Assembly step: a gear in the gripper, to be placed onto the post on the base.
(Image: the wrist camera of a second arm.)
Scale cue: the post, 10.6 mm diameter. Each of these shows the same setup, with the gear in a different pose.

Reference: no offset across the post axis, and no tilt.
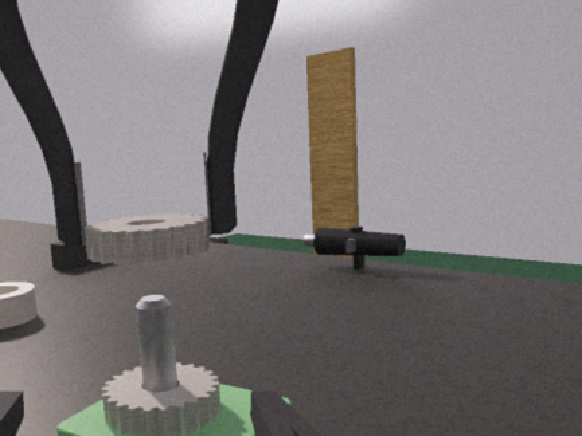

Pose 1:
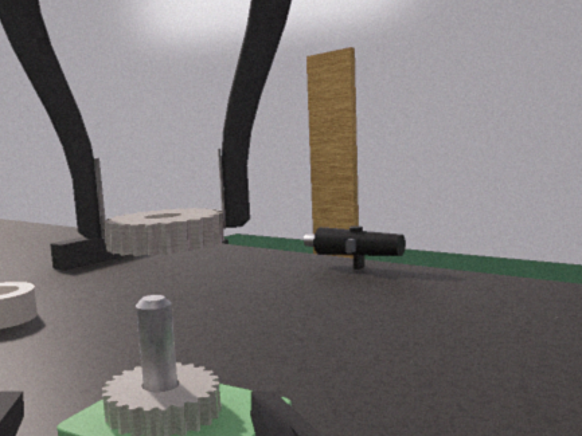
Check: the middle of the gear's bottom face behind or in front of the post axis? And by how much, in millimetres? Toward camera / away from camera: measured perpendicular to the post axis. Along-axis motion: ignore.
7 mm behind

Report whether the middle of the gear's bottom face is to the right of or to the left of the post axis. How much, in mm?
5 mm right

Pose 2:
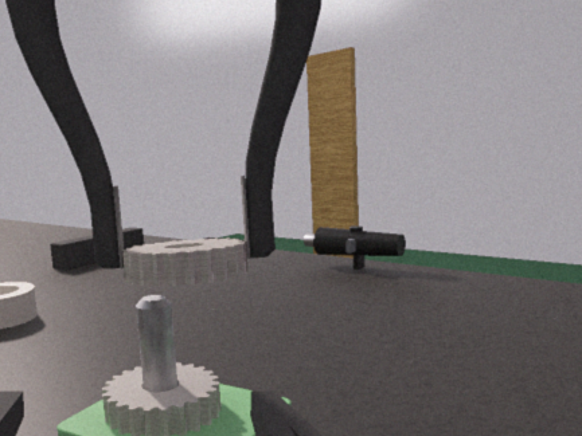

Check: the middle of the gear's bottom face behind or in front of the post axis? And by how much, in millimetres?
2 mm in front

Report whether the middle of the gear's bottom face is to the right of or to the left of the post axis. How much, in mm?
10 mm right

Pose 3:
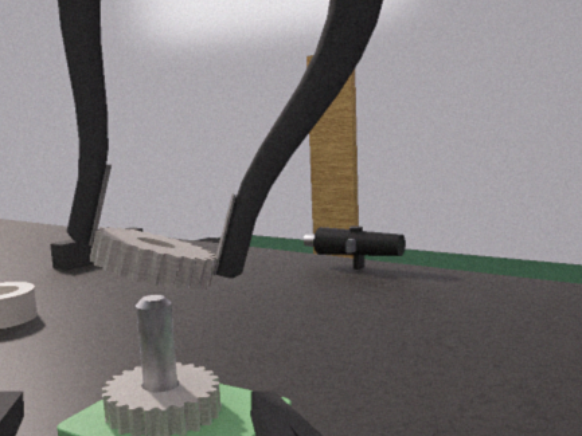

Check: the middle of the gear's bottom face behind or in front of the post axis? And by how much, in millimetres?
2 mm in front

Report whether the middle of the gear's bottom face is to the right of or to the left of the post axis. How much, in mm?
0 mm

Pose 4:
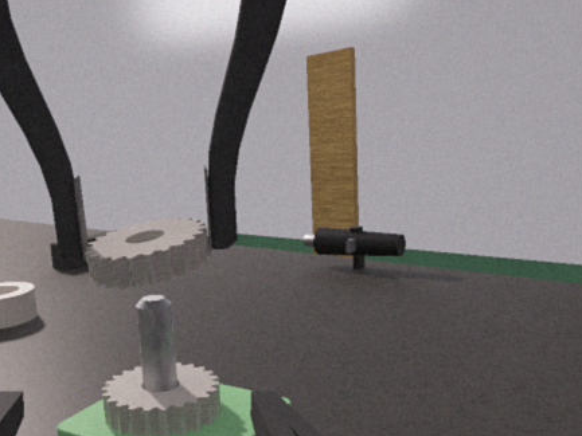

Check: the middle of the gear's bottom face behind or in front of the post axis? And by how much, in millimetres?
0 mm

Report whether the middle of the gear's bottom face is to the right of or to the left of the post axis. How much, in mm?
0 mm

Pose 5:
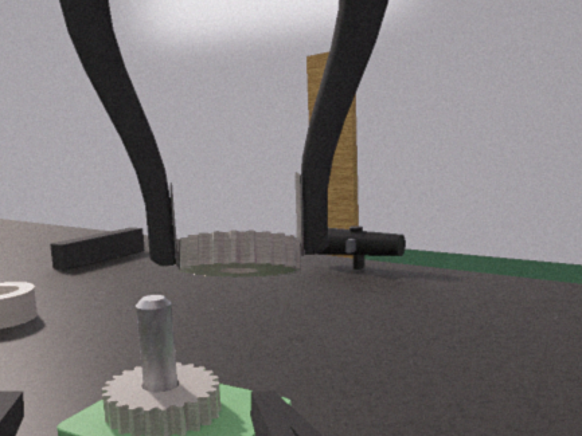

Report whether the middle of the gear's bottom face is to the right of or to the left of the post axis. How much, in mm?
26 mm right

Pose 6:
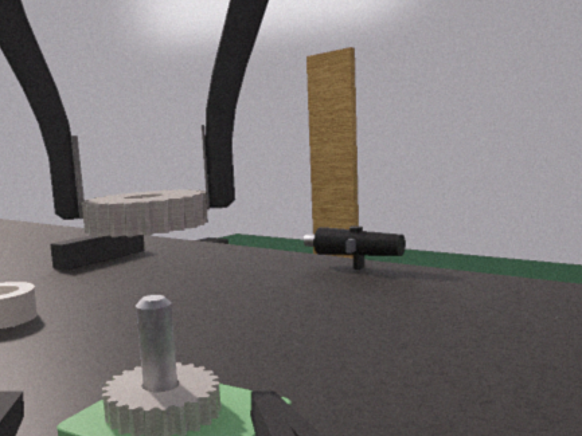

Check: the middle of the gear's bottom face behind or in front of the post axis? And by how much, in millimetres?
0 mm

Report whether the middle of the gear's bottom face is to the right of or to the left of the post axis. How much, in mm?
0 mm

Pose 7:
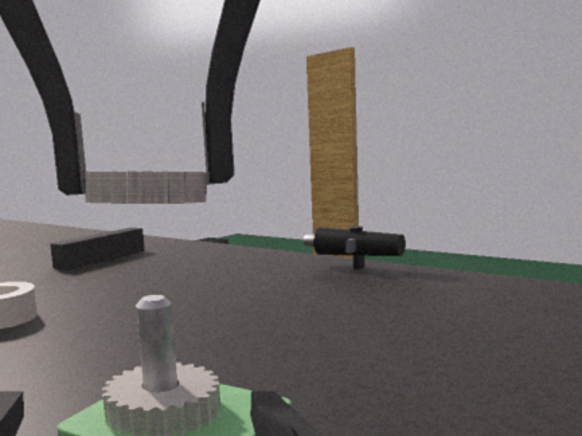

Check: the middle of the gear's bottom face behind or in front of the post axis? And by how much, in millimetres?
5 mm behind

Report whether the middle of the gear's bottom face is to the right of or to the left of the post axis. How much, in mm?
0 mm
